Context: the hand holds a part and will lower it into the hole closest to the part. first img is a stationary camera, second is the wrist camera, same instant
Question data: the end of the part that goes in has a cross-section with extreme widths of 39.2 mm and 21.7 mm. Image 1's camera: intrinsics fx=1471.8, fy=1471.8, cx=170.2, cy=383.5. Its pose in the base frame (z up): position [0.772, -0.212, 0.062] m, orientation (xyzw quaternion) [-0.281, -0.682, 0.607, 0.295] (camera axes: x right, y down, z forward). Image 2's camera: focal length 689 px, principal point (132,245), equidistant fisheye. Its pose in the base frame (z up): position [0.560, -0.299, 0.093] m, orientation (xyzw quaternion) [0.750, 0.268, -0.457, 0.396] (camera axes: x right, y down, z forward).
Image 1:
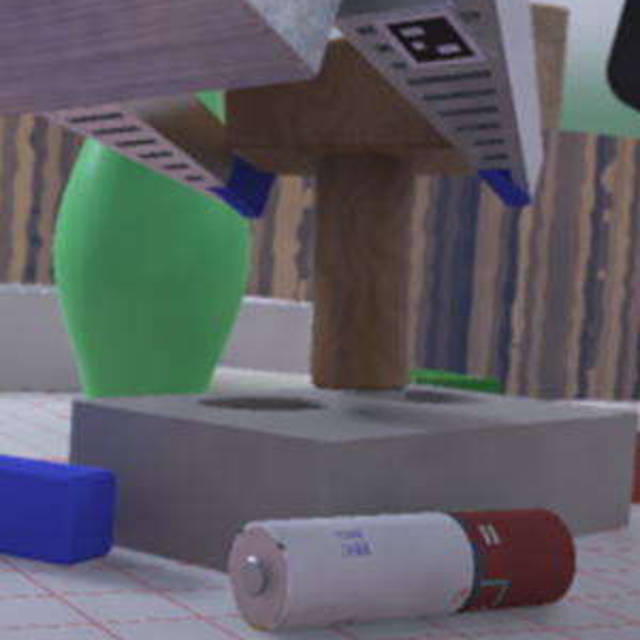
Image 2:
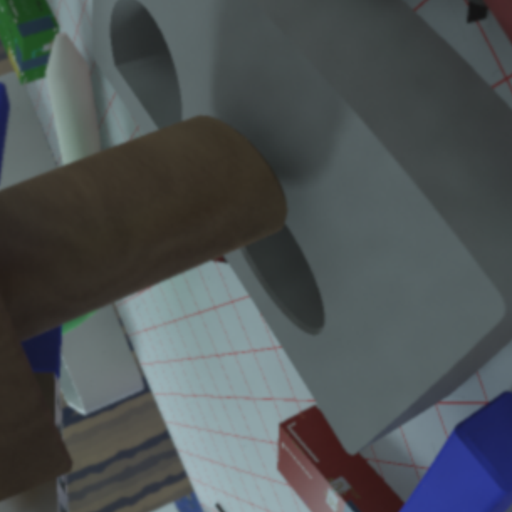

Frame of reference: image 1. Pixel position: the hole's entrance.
(268,403)
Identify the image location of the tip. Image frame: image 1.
(359,387)
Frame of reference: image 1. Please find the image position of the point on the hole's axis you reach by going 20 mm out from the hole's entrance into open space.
(274,316)
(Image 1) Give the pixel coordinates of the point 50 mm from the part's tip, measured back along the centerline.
(365,166)
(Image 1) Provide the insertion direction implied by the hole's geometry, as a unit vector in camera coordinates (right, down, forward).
[-0.06, 0.99, 0.09]
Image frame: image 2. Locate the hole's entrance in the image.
(268,250)
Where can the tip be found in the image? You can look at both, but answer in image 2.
(235,170)
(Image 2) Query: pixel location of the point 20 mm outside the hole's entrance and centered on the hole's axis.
(185,285)
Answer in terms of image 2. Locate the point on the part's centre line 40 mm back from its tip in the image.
(43,246)
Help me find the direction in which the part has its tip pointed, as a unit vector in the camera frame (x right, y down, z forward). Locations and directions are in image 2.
[0.90, -0.37, 0.21]
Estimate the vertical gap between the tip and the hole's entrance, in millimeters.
5.1 mm
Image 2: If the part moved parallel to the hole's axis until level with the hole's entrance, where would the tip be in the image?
(257,162)
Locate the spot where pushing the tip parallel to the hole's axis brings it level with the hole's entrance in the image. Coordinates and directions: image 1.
(357,410)
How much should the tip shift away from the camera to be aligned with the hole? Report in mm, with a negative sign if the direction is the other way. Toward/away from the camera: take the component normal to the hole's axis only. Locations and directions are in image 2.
10.1
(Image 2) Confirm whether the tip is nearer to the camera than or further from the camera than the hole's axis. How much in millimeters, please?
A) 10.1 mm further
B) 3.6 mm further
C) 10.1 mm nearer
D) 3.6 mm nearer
C
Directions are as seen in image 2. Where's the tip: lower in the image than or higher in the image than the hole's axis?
Higher
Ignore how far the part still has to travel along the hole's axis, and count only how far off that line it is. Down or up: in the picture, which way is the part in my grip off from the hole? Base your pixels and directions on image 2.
up
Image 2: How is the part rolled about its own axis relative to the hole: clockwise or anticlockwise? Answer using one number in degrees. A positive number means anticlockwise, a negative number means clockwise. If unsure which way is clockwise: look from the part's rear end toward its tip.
29.6
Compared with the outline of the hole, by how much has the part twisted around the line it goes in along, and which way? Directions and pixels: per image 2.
Anticlockwise, 29.6°.
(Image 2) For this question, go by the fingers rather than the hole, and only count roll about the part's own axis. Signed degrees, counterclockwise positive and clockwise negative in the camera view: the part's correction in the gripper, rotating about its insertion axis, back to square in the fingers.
-29.6°
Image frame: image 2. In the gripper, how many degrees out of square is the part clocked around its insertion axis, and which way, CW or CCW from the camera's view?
29.6° CCW
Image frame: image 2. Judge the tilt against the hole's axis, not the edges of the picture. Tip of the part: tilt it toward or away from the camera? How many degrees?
Away, 3.6°
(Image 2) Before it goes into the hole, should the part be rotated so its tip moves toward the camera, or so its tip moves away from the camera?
It should be rotated so its tip moves away from the camera.
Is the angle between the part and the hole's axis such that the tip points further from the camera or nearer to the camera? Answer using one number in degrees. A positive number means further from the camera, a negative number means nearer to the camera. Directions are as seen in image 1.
-2.7
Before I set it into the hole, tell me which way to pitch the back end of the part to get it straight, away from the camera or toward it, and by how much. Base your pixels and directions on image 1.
Toward the camera by 2.7°
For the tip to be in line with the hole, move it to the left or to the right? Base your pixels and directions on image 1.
Left
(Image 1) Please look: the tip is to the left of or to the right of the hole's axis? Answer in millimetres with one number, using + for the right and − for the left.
20.3
